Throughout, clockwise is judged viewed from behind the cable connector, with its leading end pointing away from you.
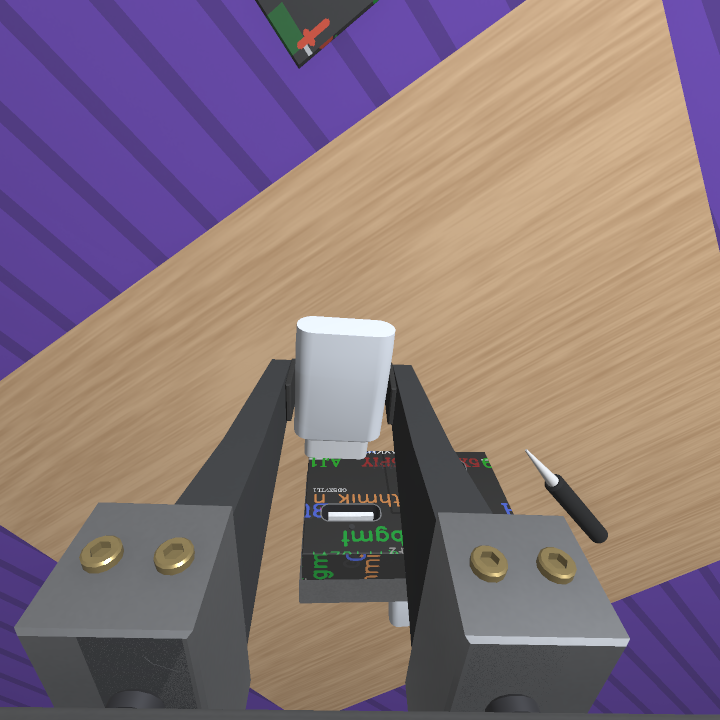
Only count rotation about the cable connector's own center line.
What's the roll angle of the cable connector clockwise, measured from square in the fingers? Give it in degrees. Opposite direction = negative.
-2
